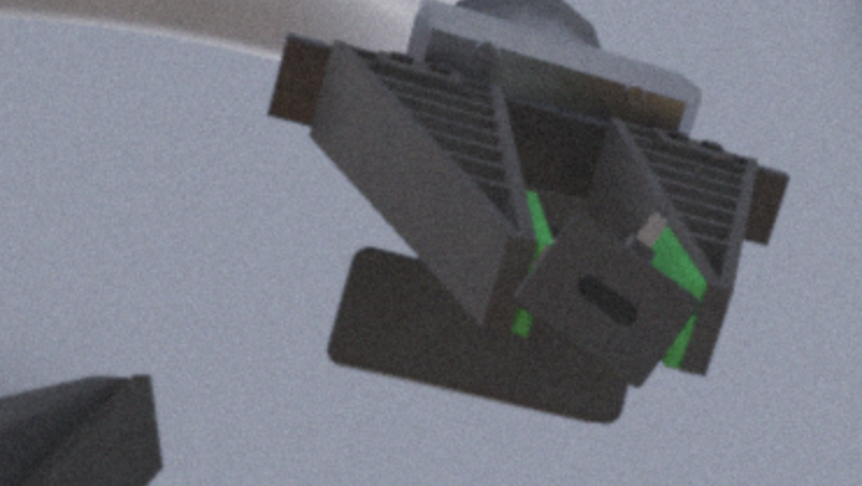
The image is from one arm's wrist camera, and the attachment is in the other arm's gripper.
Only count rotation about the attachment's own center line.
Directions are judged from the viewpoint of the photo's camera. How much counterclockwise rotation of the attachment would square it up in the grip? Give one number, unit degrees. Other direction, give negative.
22
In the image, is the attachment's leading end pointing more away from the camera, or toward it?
Toward
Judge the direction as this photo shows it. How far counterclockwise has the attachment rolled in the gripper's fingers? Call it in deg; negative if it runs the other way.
-22
